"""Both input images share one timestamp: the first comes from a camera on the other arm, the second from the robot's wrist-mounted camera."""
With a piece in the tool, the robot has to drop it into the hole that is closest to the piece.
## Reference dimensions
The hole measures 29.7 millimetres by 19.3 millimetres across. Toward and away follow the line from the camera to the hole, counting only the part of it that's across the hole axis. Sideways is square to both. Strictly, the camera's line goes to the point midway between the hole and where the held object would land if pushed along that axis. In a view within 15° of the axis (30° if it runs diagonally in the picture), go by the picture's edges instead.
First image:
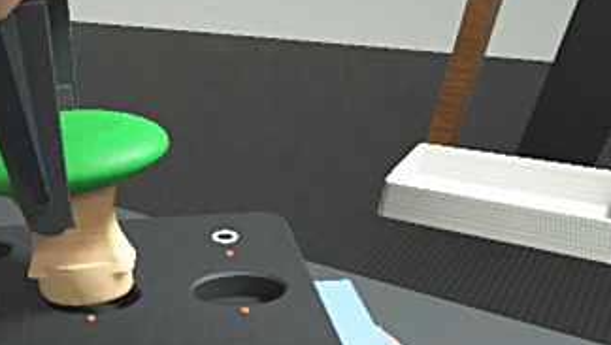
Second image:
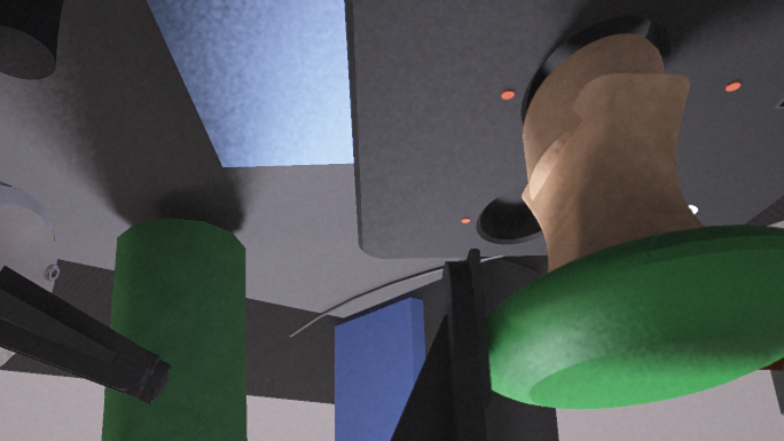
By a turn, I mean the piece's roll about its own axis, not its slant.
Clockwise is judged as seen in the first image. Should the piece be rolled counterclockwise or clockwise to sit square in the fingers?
Counterclockwise
